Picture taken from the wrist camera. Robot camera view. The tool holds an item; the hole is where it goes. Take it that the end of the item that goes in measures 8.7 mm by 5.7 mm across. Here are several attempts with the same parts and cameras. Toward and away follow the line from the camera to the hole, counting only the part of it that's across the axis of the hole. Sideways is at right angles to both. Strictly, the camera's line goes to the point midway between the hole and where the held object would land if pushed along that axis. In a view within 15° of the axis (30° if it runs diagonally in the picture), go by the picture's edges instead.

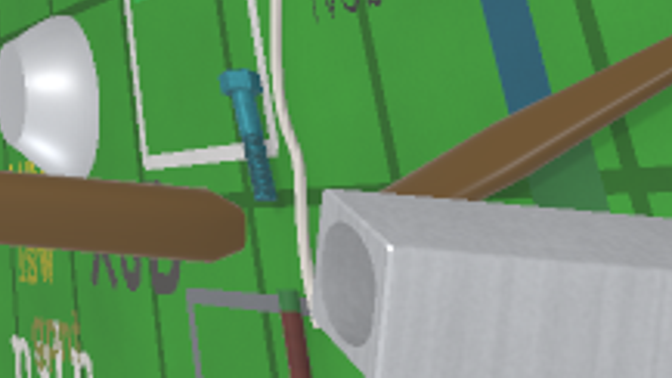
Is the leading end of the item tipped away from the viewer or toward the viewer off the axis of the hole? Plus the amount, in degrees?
0°

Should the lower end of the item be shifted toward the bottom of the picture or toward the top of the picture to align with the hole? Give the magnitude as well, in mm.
down, 4.9 mm

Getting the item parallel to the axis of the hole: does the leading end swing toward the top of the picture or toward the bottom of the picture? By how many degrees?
0°

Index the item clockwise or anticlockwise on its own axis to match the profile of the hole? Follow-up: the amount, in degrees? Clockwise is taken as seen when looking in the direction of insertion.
clockwise, 1°
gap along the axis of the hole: 7.2 mm

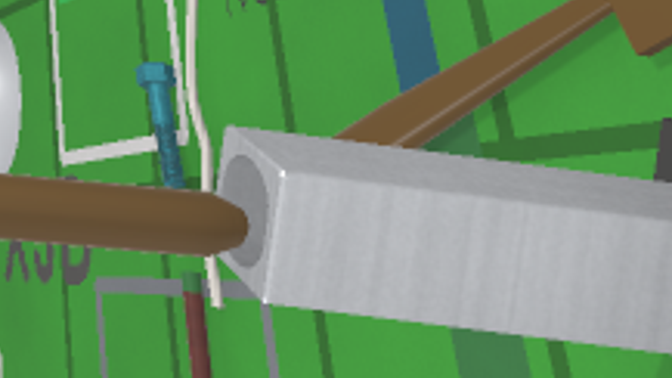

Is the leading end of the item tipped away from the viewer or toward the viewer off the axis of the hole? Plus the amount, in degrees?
toward, 3°

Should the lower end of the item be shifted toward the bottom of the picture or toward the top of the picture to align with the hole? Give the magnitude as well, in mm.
up, 2.0 mm

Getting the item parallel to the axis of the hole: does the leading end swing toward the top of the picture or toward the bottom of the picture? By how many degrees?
down, 2°

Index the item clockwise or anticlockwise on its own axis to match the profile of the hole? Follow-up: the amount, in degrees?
anticlockwise, 30°
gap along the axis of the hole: 0.3 mm

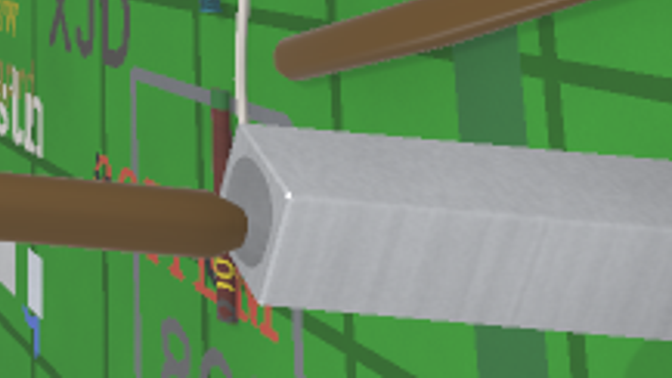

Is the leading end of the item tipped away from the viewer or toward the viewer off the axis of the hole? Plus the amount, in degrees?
0°

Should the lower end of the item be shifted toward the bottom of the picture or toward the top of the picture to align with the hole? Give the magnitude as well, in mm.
up, 1.9 mm

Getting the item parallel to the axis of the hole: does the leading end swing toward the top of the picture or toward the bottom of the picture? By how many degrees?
0°

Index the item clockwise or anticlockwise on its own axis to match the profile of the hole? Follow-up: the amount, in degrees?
anticlockwise, 4°
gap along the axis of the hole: 0.5 mm

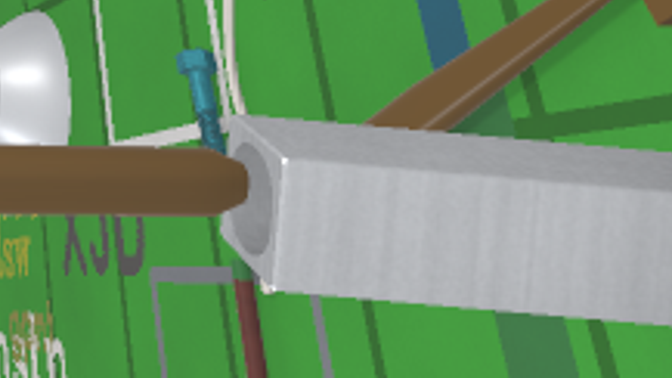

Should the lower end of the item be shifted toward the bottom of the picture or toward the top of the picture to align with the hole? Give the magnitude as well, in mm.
down, 1.8 mm

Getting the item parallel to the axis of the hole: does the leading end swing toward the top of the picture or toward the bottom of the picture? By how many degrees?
down, 4°

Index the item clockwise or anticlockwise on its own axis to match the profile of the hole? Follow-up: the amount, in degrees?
anticlockwise, 17°
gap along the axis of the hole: 1.5 mm

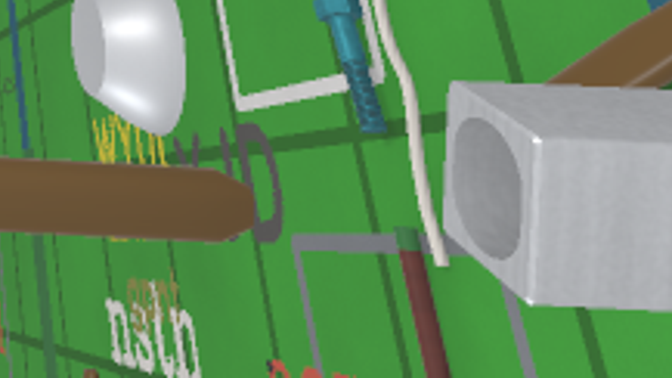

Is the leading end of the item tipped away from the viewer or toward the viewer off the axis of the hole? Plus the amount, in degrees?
away, 1°

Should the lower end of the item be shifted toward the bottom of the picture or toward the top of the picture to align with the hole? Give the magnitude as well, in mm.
up, 3.0 mm

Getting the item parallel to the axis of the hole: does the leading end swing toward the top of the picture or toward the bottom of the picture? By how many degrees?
0°

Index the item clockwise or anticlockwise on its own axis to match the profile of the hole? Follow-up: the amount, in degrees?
clockwise, 2°
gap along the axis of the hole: 9.5 mm

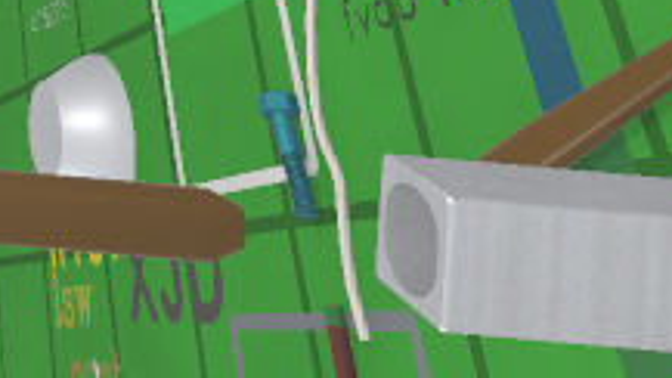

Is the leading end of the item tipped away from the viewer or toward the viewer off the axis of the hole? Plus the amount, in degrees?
0°

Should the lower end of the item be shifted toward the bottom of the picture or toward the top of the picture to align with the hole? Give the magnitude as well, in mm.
up, 0.4 mm

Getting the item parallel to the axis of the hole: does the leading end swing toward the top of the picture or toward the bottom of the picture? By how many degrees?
0°

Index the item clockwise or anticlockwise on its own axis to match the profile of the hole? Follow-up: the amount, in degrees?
0°
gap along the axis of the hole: 22.3 mm

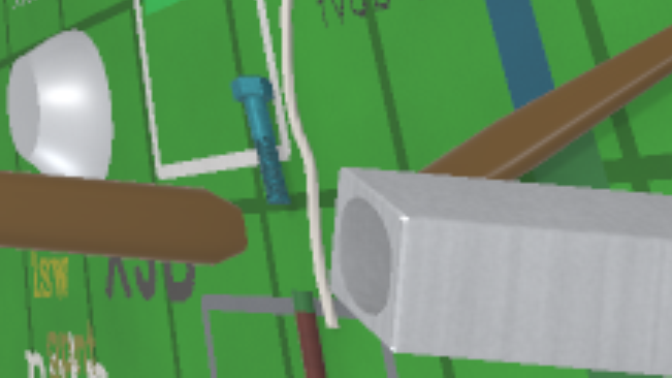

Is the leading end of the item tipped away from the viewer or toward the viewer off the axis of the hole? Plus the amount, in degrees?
0°

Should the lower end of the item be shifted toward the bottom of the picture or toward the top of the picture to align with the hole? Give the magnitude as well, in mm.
down, 1.7 mm

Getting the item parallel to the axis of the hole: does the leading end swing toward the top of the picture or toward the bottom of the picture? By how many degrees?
0°

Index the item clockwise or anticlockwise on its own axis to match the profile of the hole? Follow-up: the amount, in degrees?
clockwise, 29°
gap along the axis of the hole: 14.1 mm

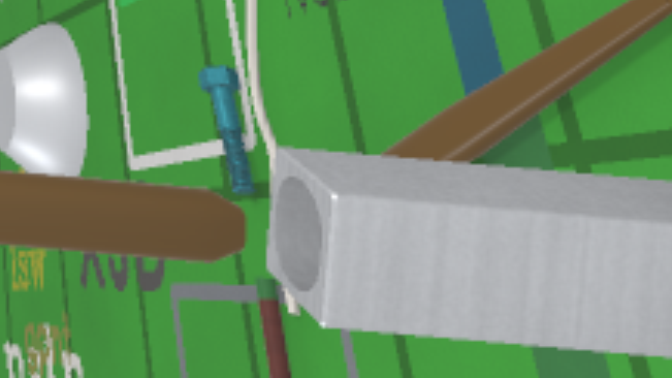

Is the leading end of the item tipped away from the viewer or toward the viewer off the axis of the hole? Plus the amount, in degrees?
0°

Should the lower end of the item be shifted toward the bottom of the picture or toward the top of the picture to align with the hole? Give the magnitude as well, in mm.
0.0 mm

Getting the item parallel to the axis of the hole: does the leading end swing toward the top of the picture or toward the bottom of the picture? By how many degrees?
0°

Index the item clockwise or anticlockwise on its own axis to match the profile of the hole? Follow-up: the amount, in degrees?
0°
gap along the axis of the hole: 7.3 mm
